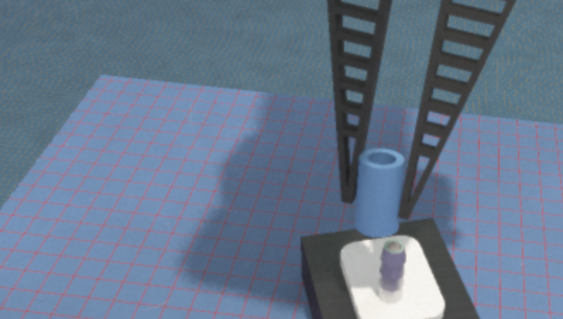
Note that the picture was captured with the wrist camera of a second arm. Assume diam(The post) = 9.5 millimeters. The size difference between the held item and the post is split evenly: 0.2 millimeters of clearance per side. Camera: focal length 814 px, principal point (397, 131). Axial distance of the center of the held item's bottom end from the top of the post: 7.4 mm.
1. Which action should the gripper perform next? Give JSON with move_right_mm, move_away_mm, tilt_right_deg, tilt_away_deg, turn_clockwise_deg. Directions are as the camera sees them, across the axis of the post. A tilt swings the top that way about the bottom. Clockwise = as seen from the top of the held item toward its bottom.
{"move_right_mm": 6.8, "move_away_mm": -1.4, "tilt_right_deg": 0, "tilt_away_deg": -12, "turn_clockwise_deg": 0}
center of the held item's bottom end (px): (376, 226)
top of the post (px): (394, 246)
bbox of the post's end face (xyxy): [384, 239, 404, 253]
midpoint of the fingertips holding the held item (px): (376, 207)
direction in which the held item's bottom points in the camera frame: [-0.08, 0.91, 0.41]
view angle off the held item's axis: 59°
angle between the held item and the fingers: 6°
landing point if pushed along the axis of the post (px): (375, 242)
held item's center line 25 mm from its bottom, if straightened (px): (380, 170)
